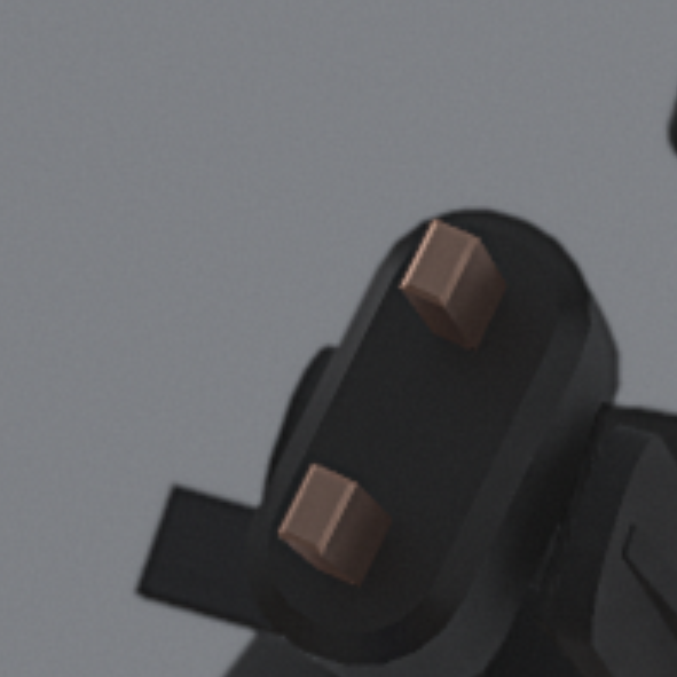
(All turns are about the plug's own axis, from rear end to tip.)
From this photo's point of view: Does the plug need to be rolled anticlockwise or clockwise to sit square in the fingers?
Anticlockwise
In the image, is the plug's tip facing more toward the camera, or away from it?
Toward
